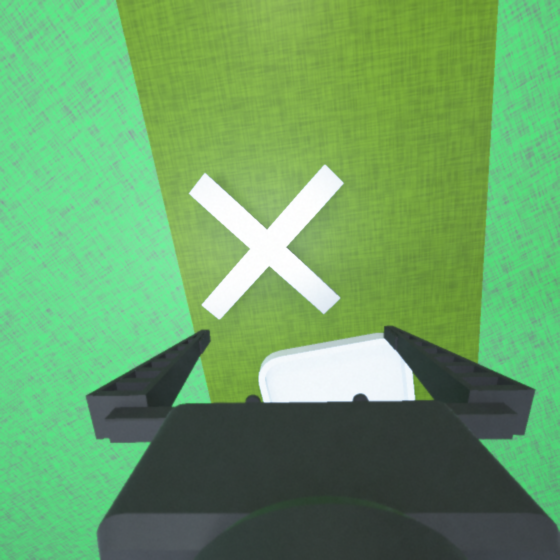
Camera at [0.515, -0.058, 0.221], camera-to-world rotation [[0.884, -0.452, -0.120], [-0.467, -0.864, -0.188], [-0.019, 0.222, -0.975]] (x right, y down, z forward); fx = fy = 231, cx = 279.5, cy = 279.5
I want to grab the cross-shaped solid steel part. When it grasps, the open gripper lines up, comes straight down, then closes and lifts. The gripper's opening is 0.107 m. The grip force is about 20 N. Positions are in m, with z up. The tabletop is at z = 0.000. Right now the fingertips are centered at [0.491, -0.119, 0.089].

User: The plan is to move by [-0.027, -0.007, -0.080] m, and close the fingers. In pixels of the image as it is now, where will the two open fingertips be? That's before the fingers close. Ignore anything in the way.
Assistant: [216, 315] and [326, 313]

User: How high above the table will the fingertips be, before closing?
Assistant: 0.009 m

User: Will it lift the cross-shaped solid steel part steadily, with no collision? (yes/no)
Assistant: no
